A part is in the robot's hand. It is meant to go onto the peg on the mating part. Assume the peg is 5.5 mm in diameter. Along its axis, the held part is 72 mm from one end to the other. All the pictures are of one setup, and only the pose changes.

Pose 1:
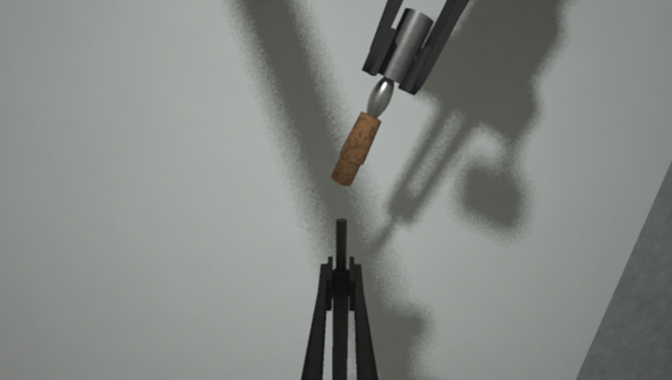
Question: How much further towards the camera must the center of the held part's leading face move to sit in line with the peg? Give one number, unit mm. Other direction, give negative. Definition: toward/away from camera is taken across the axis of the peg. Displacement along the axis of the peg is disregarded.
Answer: -3.2

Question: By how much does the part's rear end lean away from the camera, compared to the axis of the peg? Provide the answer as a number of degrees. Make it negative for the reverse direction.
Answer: -8

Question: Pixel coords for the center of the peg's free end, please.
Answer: (341, 220)

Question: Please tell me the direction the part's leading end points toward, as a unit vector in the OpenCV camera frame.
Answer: [-0.41, 0.85, 0.34]

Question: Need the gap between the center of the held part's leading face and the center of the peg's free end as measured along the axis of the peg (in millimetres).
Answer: 20.0

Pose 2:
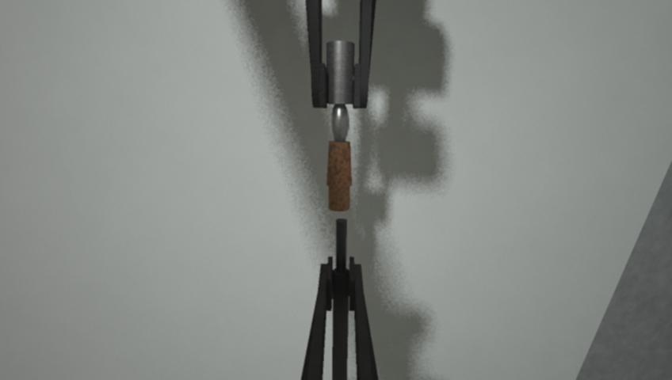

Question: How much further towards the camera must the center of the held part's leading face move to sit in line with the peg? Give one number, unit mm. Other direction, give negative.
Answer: 0.0

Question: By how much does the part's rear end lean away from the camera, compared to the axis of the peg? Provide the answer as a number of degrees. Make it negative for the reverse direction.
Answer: 0

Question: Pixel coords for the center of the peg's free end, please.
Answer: (341, 220)

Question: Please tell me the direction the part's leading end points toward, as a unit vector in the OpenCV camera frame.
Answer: [-0.01, 0.97, 0.24]

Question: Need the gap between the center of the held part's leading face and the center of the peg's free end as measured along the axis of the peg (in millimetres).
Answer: 5.8

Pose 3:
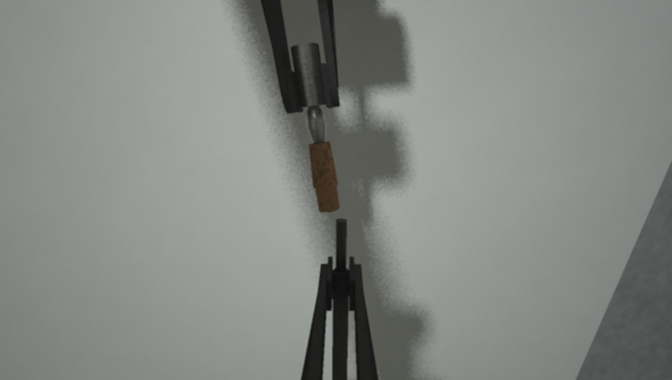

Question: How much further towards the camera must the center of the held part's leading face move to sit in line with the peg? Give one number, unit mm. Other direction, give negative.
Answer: 0.3

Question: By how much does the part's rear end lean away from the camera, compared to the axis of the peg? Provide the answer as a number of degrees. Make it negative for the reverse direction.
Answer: 0

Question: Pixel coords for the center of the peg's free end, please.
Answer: (341, 220)

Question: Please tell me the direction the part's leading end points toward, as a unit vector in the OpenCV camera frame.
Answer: [0.13, 0.96, 0.24]

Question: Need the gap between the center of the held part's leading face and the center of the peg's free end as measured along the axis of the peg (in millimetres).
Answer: 5.4

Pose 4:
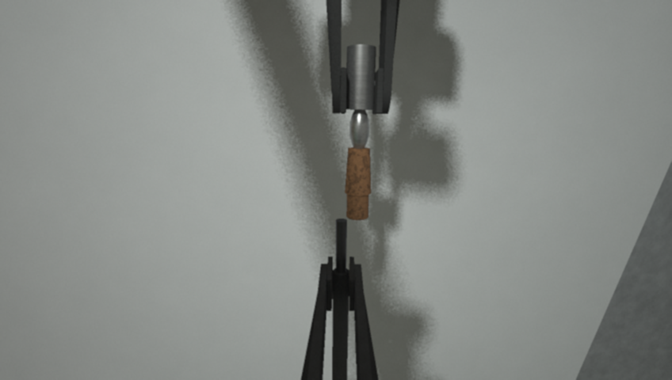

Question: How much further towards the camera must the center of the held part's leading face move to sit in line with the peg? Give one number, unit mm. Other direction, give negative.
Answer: -5.1

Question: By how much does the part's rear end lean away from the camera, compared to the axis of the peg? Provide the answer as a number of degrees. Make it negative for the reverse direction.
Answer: 0

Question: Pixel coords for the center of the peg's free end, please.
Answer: (341, 220)

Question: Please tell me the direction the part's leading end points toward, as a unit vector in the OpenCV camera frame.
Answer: [-0.01, 0.97, 0.24]

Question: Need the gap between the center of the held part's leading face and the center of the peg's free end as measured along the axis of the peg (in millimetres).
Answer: 3.5

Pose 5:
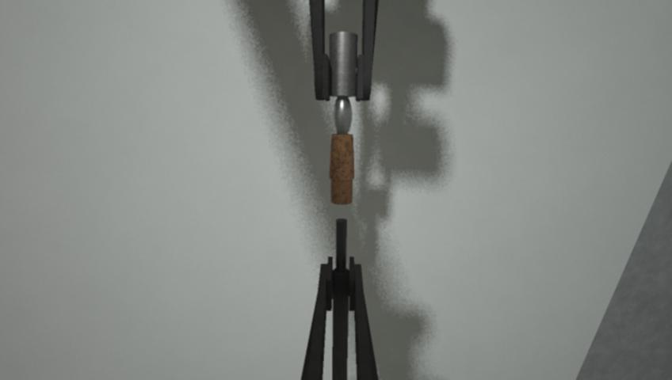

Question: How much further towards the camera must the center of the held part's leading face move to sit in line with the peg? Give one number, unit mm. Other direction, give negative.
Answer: 0.0

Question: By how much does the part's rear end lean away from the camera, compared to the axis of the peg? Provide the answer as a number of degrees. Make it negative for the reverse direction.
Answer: 0

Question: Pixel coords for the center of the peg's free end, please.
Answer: (341, 220)

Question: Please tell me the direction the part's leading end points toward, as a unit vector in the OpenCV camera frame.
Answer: [-0.01, 0.97, 0.24]

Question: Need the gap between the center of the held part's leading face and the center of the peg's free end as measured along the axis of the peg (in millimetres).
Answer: 9.1

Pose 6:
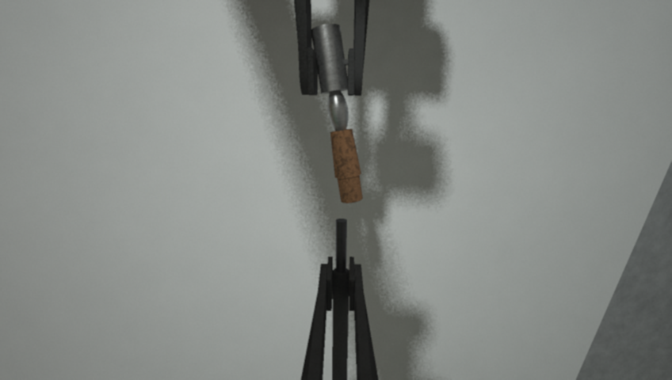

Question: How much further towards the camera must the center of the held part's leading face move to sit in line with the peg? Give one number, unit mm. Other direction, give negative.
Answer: -4.9

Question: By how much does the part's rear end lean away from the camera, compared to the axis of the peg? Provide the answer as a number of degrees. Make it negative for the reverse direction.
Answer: 0

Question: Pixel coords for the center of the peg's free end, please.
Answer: (341, 220)

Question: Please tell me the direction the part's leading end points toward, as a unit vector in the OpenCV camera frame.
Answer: [0.15, 0.96, 0.23]

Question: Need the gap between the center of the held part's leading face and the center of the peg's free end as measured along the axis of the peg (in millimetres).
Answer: 11.5

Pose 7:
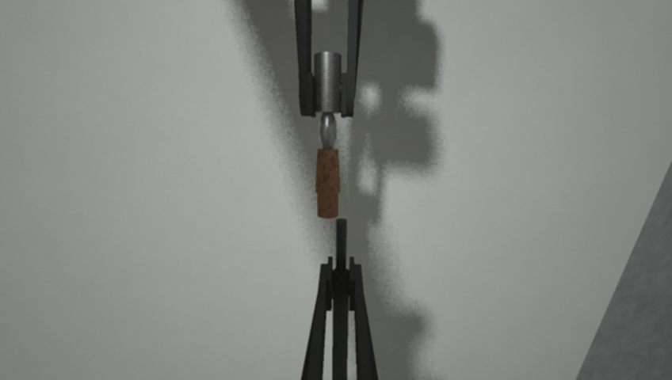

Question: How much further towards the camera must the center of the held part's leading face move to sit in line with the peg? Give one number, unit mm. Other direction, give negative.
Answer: -0.3

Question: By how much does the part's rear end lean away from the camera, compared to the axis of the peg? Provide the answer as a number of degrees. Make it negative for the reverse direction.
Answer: 4

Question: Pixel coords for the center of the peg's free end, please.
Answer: (341, 220)

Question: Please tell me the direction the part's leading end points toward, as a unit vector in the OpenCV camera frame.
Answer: [-0.01, 0.99, 0.17]

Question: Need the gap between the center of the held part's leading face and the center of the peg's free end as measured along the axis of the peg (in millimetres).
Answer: 2.3

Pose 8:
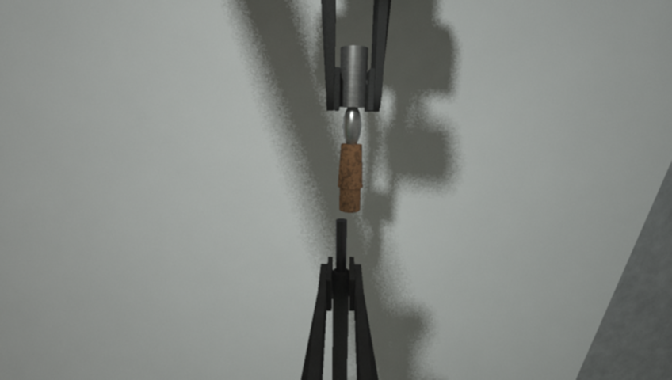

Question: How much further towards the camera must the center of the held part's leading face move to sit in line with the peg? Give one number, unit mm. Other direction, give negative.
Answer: 2.1

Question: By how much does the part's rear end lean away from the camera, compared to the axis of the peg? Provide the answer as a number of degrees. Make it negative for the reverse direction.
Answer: 0

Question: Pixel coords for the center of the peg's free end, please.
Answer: (341, 220)

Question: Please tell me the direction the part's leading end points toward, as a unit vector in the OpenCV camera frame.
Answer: [-0.02, 0.97, 0.24]

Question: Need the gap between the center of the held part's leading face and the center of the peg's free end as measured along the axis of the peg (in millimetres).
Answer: 4.6
